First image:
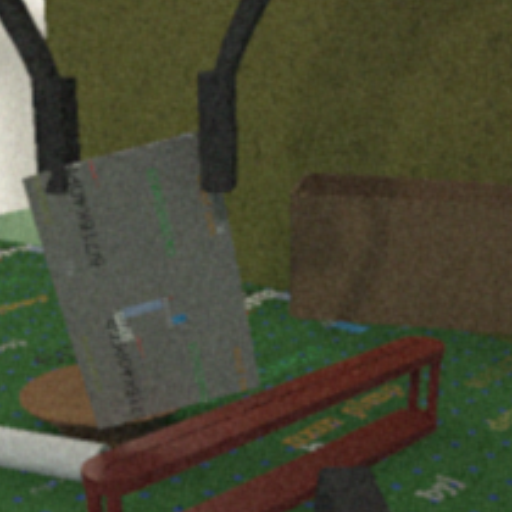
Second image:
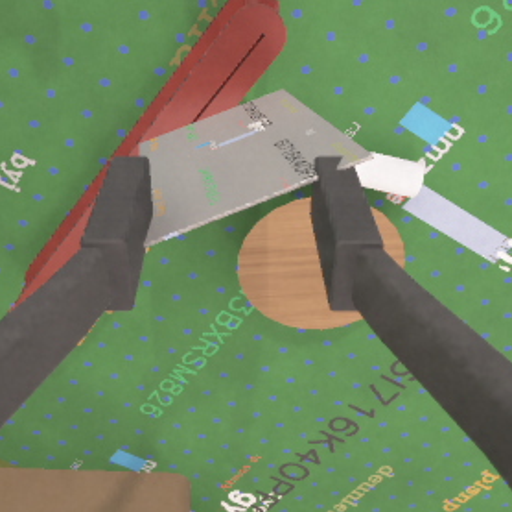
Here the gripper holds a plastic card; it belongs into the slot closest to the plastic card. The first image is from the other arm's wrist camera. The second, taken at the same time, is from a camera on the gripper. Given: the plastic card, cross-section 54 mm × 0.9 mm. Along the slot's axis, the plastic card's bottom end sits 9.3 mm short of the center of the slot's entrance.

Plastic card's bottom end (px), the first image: (179, 407)
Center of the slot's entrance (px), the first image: (172, 440)
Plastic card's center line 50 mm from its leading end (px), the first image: (144, 267)
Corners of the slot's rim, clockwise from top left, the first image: (107, 465), (227, 417), (230, 418), (109, 466)
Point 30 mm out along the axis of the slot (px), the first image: (169, 351)
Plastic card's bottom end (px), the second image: (211, 117)
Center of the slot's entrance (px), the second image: (216, 93)
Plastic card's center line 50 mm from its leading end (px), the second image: (232, 156)
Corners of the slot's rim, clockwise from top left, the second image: (260, 35), (263, 37), (177, 145), (174, 143)
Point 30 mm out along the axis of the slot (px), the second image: (214, 128)
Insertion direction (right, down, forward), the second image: [0.00, -0.47, 0.88]
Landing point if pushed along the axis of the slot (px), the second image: (212, 106)
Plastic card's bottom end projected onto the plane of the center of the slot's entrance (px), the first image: (180, 433)
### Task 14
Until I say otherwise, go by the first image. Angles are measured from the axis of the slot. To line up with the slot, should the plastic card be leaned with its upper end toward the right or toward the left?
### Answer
Its upper end should be leaned toward the right.
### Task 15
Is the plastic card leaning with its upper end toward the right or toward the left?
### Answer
Its upper end is leaning toward the left.
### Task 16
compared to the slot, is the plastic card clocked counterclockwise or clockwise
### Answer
clockwise
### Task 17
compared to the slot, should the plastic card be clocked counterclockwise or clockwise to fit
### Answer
counterclockwise
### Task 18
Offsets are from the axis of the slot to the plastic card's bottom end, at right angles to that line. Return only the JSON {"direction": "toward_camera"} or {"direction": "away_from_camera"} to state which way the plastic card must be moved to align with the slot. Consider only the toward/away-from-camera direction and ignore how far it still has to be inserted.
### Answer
{"direction": "toward_camera"}
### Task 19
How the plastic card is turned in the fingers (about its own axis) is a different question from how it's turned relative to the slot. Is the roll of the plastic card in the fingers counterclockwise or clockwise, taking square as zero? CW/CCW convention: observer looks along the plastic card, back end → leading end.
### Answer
Counterclockwise
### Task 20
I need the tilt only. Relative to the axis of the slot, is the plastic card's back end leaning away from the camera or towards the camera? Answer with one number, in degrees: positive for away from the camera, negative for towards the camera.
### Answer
-10.0
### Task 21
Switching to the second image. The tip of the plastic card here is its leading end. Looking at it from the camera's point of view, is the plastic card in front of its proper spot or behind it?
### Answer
behind
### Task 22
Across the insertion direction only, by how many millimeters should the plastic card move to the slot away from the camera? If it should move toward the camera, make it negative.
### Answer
-5.5 mm
